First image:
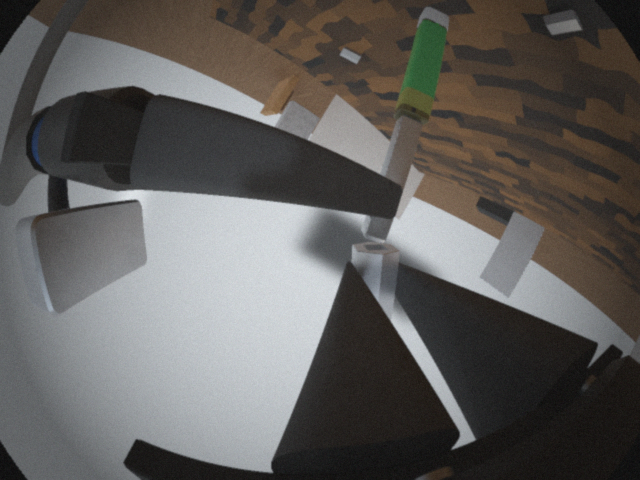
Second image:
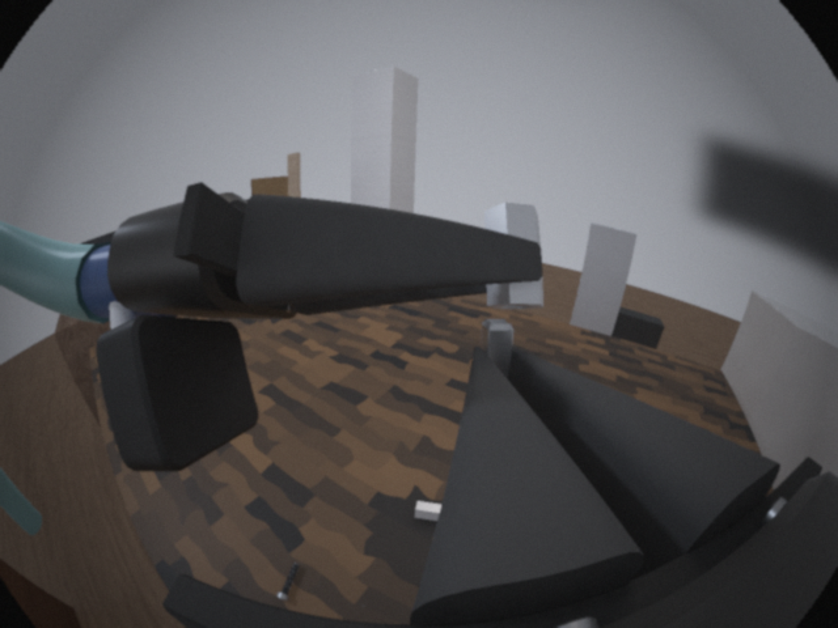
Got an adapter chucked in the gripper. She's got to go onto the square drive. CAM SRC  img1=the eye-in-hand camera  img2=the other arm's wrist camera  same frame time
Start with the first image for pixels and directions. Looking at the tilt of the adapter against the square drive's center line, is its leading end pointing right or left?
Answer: Left
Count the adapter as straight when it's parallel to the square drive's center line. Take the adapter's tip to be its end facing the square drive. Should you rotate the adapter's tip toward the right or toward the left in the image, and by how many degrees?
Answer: Toward the right, 17°
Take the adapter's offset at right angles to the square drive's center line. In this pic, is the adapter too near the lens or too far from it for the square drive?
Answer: Too far
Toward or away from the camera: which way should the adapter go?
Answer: Toward the camera
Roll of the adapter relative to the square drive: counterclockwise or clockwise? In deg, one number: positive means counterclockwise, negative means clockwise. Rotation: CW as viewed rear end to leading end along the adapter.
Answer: -3
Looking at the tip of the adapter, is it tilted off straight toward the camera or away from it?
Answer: Toward
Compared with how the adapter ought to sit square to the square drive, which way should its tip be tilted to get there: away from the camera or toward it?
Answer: Away from the camera
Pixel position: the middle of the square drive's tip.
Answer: (371, 239)
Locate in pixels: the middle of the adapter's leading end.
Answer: (375, 247)
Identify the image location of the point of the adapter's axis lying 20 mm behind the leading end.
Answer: (372, 287)
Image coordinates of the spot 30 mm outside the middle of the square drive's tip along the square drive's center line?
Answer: (347, 302)
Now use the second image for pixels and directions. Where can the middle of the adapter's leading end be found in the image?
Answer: (516, 307)
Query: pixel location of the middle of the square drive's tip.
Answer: (497, 321)
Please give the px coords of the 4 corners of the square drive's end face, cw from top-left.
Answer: (484, 318), (504, 318), (511, 324), (490, 324)
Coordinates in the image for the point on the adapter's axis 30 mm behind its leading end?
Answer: (513, 230)
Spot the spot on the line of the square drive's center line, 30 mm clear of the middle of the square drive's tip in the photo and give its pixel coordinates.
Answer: (502, 235)
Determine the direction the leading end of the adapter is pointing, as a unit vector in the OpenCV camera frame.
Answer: [-0.01, 1.00, -0.04]
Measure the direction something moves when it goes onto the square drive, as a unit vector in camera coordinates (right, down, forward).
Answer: [0.00, 0.96, 0.28]
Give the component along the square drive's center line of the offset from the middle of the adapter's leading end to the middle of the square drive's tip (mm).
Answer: 4.0 mm
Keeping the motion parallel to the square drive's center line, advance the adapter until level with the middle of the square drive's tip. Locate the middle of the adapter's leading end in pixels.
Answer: (515, 317)
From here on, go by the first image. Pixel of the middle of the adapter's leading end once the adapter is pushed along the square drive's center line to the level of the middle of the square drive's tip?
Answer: (378, 239)
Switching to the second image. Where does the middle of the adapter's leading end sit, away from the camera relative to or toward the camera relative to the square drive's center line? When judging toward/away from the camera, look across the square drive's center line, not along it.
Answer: Away
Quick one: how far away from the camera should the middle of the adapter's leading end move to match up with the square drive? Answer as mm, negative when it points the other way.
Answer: -8.2
